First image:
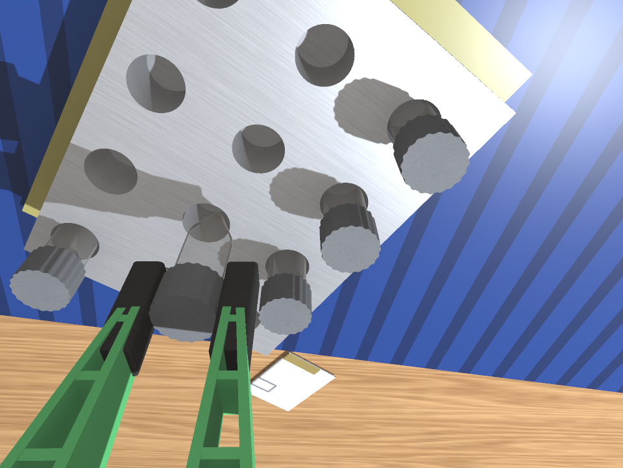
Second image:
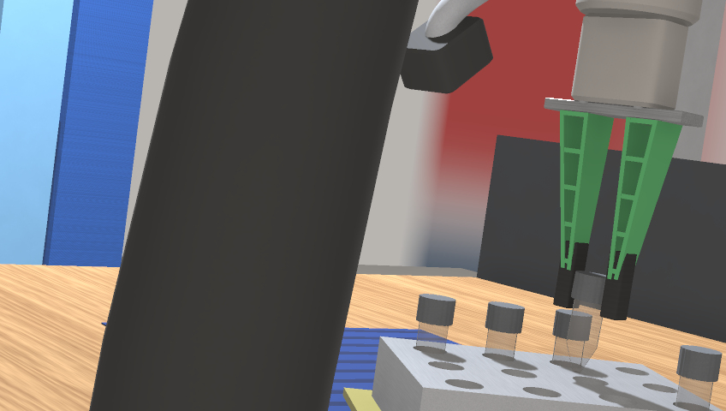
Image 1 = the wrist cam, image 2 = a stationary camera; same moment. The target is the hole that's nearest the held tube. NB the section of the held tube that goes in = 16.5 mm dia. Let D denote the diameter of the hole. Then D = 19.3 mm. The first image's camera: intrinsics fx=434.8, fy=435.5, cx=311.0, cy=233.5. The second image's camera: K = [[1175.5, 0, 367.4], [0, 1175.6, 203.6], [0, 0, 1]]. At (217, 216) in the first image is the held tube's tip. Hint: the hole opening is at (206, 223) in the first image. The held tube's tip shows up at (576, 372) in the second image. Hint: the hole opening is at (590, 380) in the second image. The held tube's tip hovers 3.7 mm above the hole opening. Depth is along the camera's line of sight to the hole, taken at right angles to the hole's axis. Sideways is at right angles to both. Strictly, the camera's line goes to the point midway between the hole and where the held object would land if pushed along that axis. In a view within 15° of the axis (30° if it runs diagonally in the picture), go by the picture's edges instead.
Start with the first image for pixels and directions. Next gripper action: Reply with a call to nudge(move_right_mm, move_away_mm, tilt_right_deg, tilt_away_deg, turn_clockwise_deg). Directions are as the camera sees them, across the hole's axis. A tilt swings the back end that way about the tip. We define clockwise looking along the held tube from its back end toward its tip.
nudge(-3.4, 7.4, 1, -2, 0)
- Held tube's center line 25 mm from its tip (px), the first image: (204, 257)
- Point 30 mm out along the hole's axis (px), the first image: (191, 271)
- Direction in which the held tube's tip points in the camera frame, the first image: [0.01, -0.60, 0.80]
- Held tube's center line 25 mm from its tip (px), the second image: (585, 326)
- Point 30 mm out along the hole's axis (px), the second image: (598, 325)
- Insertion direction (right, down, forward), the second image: [-0.14, 0.99, 0.07]
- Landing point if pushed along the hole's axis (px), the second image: (575, 378)
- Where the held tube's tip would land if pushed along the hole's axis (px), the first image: (219, 211)
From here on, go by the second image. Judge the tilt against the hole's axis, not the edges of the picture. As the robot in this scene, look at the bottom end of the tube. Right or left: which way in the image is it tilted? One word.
left
